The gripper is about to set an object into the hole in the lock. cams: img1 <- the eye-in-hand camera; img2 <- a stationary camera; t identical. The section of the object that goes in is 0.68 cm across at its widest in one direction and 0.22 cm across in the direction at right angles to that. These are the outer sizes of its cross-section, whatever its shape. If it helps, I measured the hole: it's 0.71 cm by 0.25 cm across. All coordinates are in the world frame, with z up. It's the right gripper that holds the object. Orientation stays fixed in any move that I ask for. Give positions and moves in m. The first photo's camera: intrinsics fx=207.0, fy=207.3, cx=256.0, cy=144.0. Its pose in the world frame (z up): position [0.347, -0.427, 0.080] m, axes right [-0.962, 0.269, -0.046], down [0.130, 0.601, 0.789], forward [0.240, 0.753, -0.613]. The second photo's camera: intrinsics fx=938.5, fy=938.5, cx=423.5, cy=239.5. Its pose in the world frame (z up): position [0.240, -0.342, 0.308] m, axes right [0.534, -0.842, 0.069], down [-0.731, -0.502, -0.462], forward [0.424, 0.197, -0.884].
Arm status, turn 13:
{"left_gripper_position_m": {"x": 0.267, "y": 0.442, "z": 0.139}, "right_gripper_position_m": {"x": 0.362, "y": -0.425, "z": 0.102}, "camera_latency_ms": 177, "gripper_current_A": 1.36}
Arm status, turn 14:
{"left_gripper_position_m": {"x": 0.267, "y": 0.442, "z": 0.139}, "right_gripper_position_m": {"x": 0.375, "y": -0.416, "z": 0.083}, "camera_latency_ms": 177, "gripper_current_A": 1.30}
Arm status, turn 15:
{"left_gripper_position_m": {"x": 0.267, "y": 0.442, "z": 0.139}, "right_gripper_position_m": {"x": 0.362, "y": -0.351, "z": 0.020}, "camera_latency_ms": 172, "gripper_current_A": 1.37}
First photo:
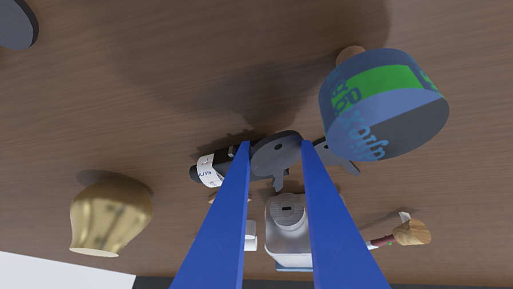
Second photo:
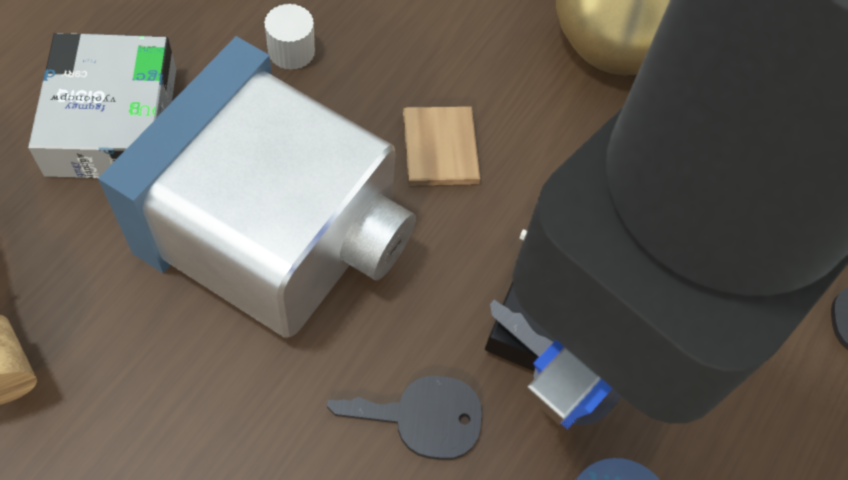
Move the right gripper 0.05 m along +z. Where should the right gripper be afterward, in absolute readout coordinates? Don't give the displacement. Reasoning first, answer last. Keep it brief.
Now at {"x": 0.362, "y": -0.351, "z": 0.020}
Move by {"x": 0.000, "y": 0.000, "z": 0.050}
x: 0.362 + 0.000 = 0.362
y: -0.351 + 0.000 = -0.351
z: 0.020 + 0.050 = 0.070
So: {"x": 0.362, "y": -0.351, "z": 0.070}
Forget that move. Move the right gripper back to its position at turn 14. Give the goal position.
{"x": 0.375, "y": -0.416, "z": 0.083}
